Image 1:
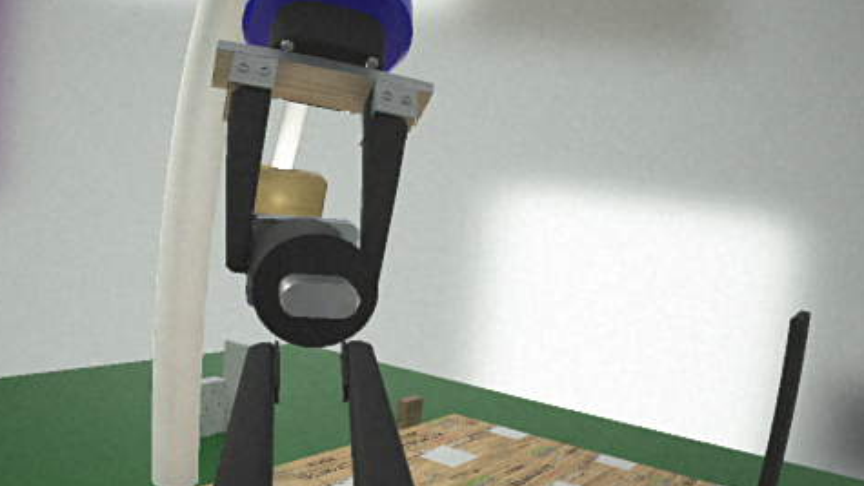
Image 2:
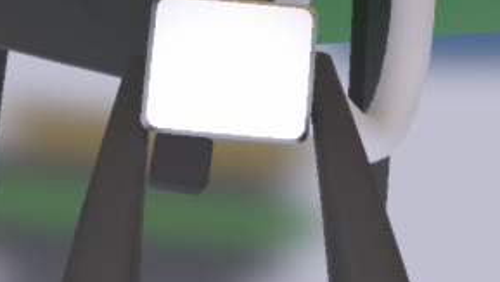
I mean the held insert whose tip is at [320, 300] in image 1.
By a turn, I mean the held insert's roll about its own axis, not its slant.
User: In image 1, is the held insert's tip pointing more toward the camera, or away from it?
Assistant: toward

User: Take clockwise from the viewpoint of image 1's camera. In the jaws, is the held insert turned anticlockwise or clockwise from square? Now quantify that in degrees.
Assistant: anticlockwise, 6.2 deg

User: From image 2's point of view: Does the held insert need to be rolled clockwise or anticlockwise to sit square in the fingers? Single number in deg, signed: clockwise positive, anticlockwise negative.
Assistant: -6.2

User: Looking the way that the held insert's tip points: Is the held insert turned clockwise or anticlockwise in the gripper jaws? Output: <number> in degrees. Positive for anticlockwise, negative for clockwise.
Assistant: -6.2
